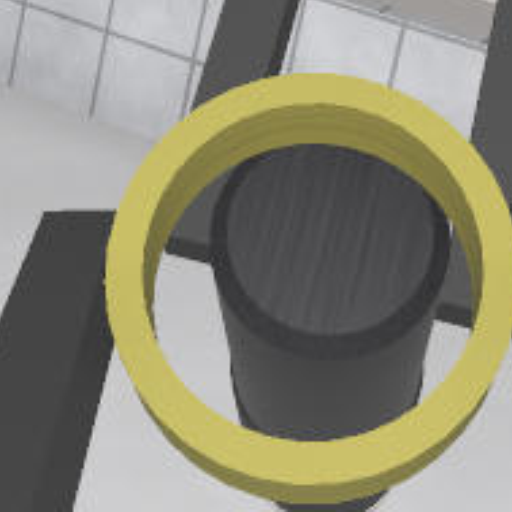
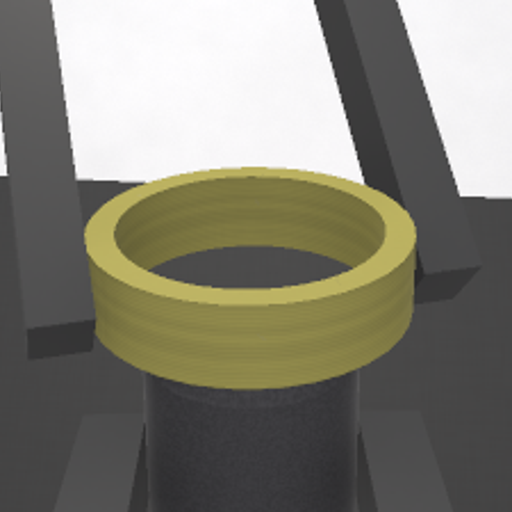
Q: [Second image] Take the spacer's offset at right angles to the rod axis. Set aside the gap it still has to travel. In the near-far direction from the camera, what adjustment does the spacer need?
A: Move it nearer the camera.
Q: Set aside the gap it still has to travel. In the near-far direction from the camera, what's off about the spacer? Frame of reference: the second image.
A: It's too far from the camera.
